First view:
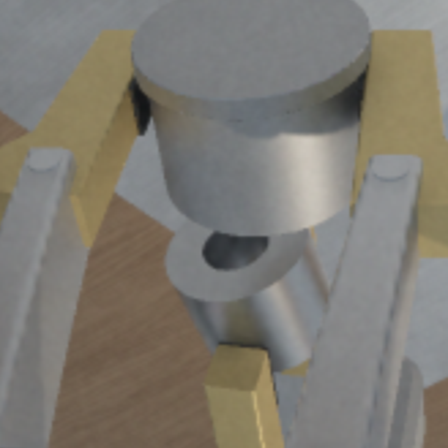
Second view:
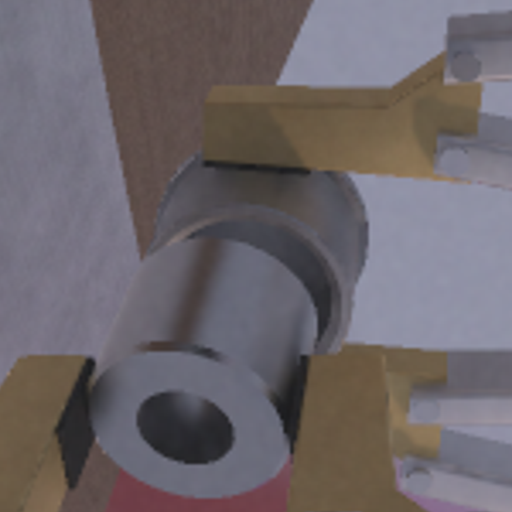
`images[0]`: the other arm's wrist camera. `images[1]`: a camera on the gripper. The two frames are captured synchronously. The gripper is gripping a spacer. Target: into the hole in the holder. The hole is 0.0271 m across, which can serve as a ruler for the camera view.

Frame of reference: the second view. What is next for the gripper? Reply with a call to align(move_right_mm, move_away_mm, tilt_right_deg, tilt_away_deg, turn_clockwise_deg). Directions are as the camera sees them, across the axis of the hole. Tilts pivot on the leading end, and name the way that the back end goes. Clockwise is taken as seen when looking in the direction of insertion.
align(2.5, 7.2, 2, -11, 0)
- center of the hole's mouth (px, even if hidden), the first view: x=266, y=171
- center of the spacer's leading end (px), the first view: x=235, y=244
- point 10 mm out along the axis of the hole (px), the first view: x=272, y=217
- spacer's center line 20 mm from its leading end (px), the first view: x=268, y=315
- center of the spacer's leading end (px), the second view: x=221, y=317
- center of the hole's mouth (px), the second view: x=243, y=304
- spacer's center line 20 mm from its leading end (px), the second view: x=188, y=417
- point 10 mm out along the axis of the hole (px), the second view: x=234, y=337
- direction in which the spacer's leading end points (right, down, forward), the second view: [0.07, -0.64, 0.77]
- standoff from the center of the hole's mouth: 17.6 mm
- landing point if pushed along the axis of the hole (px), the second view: x=238, y=260
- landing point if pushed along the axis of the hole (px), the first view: x=222, y=167
